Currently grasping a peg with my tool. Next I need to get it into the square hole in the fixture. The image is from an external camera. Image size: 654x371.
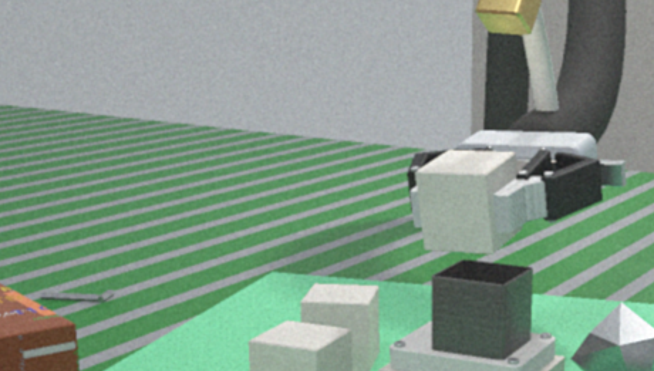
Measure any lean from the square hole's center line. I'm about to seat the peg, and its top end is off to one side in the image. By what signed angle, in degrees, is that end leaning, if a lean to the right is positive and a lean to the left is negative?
-7°
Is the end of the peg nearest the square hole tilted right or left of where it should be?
right
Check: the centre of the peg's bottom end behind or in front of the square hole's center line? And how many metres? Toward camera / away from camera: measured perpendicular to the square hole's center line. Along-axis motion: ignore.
Can't tell exactly from this view: probably between 0.0000 m and 0.0130 m behind. I'd look again from closer, or from another side.
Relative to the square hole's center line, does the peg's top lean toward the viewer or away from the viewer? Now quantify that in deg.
Toward, 6 degrees
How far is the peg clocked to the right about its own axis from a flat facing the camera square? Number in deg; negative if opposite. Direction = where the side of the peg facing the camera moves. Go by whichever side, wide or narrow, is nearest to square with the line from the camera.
-27
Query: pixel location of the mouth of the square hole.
(483, 271)
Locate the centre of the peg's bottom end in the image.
(474, 240)
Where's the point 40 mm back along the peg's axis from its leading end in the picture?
(466, 169)
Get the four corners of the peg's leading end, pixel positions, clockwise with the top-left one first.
(427, 250), (457, 226), (520, 230), (492, 254)
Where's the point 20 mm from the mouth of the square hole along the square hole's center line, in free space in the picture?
(483, 235)
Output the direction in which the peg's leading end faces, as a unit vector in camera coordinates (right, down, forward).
[0.08, 0.91, 0.41]
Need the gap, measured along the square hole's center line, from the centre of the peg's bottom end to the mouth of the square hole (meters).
0.0168 m
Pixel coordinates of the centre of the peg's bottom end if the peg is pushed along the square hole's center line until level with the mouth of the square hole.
(474, 269)
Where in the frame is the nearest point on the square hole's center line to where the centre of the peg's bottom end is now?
(483, 241)
